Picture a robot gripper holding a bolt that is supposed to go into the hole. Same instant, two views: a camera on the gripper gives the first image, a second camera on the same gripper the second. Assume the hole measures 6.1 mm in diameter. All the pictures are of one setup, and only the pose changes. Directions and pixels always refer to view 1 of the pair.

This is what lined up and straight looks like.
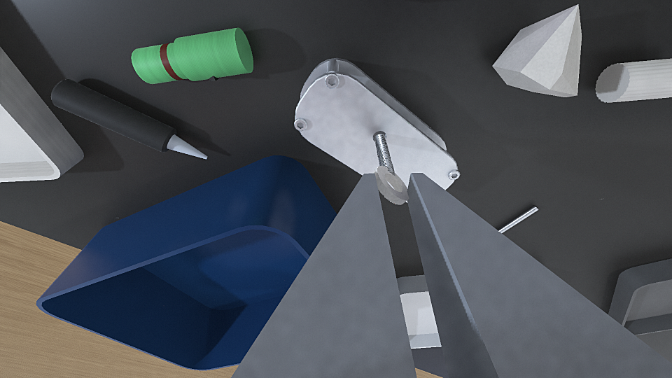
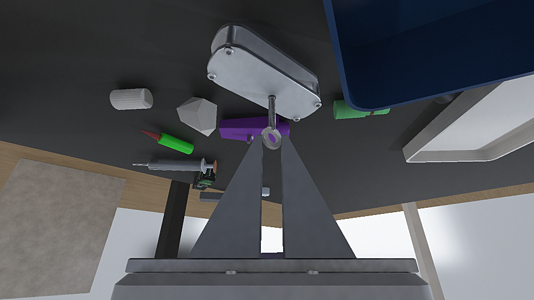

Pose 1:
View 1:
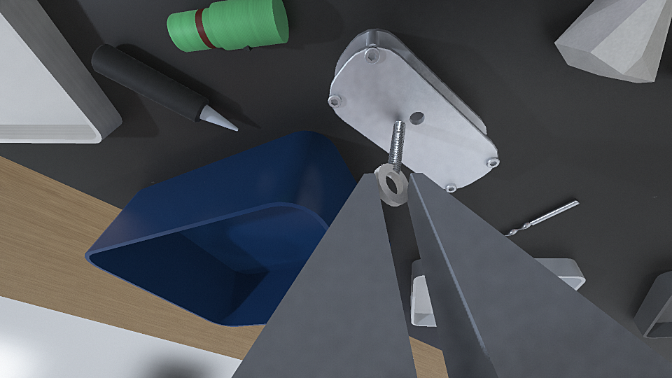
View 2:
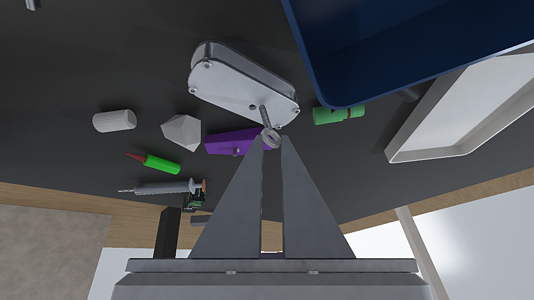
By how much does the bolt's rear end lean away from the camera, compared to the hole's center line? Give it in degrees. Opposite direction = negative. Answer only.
5
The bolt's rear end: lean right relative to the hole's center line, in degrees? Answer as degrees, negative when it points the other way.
-9
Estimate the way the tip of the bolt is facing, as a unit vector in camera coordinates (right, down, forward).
[0.21, -0.79, 0.58]
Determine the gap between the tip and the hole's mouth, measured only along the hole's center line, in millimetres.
2.4

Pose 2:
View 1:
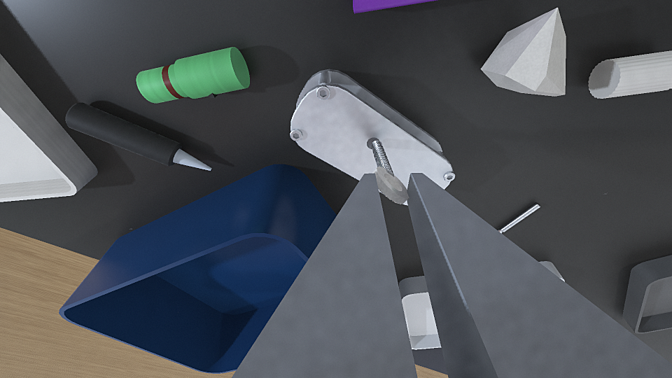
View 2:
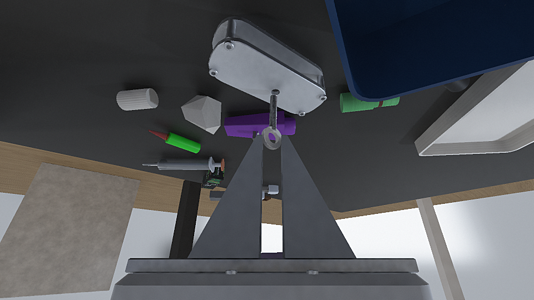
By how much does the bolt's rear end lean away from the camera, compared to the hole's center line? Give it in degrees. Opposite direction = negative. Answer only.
-5
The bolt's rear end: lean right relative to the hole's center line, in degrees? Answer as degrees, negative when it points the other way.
3
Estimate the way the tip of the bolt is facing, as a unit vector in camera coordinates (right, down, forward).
[-0.04, -0.57, 0.82]
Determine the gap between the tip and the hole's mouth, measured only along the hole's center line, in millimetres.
2.9

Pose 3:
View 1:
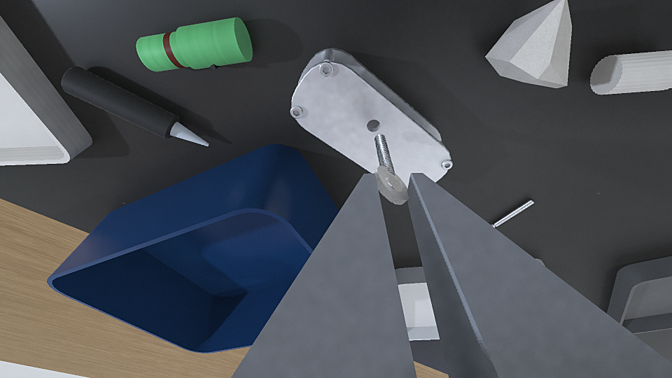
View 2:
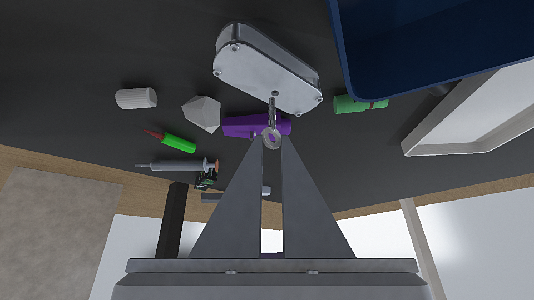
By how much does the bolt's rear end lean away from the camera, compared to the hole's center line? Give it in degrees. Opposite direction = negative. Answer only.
0
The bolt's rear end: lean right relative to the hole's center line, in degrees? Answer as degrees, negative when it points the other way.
2
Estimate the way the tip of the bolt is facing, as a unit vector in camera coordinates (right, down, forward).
[-0.01, -0.65, 0.76]
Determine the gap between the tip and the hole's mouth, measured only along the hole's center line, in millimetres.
7.5
